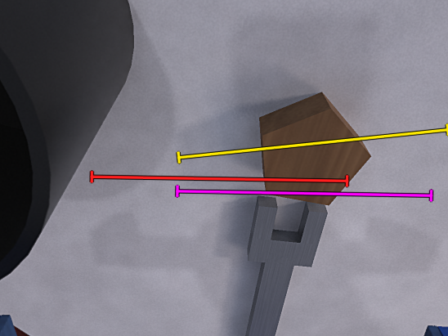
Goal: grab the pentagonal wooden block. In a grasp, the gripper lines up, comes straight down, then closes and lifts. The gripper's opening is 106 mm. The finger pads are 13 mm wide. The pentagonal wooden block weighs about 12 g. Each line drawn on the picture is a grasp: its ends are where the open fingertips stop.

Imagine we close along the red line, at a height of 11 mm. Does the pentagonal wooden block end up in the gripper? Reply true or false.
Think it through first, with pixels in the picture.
Open fingertips: (91, 176) and (347, 180)
Way in: a finger hits the pentagonal wooden block at (354, 175).
Answer: false
